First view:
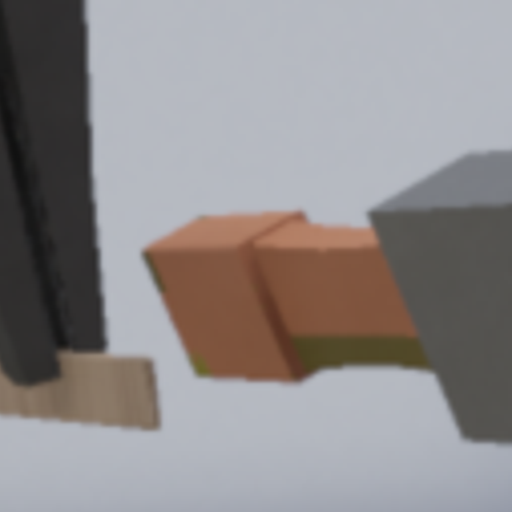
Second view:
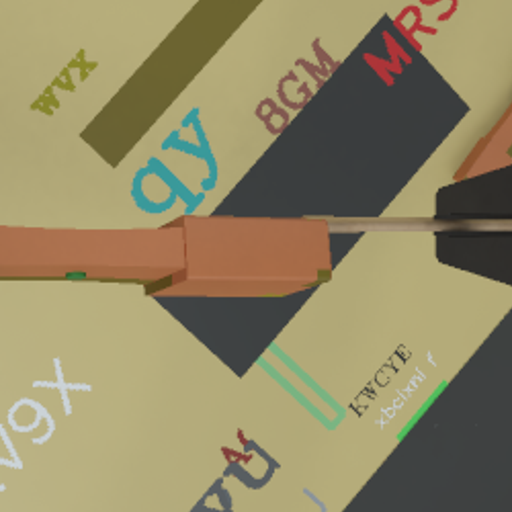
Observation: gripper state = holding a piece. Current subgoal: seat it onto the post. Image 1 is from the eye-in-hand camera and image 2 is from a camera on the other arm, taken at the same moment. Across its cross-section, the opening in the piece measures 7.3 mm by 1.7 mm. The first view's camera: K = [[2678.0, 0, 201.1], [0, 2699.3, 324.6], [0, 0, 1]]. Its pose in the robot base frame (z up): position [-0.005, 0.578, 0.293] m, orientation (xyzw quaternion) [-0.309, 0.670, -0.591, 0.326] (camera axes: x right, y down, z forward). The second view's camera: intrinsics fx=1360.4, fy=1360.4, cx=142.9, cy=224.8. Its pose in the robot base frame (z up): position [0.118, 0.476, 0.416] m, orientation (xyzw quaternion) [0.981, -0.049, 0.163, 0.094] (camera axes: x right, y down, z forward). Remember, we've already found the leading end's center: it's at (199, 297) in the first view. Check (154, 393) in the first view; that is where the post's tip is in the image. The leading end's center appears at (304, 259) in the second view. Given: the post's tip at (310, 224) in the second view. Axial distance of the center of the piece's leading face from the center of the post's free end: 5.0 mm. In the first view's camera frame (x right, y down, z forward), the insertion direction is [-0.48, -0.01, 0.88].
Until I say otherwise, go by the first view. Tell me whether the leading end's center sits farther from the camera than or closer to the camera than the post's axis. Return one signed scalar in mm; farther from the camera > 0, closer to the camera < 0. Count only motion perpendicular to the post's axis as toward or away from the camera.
+1.5
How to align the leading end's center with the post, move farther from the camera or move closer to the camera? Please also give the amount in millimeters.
1.5 mm closer
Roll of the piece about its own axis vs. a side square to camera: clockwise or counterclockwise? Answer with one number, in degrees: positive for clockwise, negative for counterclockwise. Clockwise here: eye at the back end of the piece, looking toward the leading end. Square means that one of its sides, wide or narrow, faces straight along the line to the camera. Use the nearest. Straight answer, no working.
-27
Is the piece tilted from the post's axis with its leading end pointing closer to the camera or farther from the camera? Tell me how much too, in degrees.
1 degree farther
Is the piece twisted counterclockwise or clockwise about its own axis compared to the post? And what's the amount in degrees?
19 degrees counterclockwise
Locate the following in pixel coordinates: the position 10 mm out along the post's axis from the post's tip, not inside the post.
(208, 397)
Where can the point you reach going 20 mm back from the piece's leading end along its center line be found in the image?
(312, 297)
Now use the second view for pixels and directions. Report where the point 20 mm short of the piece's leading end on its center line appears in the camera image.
(146, 256)
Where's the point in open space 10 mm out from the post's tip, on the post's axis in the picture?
(237, 224)
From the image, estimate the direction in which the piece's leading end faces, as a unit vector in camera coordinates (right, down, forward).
[0.93, 0.02, 0.37]
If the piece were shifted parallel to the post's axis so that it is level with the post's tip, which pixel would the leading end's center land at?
(341, 258)
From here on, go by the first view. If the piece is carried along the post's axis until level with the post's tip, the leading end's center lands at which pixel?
(172, 296)
